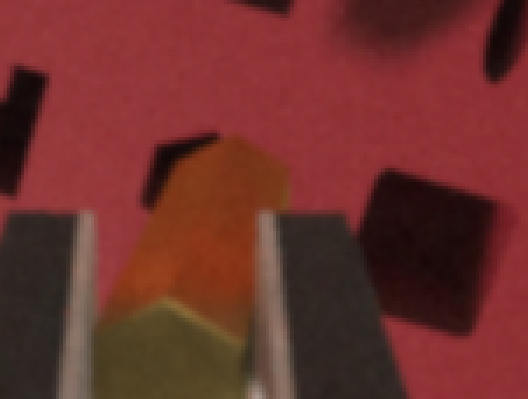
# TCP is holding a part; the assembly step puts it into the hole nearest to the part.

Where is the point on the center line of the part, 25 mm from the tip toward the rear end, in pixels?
(207, 269)

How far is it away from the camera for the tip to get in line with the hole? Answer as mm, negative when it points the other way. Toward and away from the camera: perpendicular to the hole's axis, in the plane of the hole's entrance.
4.1

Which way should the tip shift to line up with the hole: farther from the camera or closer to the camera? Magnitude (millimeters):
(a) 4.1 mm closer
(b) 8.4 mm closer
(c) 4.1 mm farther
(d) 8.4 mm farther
c

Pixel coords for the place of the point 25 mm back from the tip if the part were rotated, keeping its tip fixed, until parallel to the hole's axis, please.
(232, 277)

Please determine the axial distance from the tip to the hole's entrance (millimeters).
16.1

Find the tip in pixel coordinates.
(233, 195)

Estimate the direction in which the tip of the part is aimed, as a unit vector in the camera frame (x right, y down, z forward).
[0.13, -0.34, 0.93]

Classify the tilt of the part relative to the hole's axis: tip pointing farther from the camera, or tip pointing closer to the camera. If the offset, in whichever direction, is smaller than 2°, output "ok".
ok

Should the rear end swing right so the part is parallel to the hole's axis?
yes

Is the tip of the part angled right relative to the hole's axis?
yes

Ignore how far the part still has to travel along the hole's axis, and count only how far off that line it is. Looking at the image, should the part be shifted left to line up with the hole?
Yes

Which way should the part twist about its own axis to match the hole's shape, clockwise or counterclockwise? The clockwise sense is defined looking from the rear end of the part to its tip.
clockwise

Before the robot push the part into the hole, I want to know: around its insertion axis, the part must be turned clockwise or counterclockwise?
Clockwise

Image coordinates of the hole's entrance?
(199, 187)
